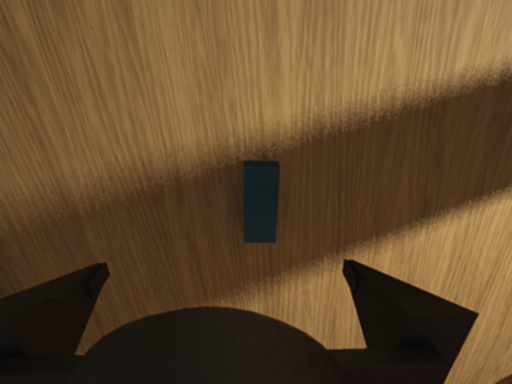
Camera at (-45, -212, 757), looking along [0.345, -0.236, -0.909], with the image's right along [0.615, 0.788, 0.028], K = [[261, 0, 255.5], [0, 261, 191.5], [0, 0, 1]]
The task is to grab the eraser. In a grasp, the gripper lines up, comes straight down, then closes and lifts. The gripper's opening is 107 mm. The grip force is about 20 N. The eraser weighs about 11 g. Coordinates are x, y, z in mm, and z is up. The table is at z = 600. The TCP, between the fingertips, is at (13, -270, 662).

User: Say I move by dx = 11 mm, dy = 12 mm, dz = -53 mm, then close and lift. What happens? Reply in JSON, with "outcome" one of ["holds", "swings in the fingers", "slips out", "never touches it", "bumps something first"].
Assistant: {"outcome": "holds"}

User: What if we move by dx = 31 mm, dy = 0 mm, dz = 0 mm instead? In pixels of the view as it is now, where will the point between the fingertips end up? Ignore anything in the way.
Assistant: (268, 305)
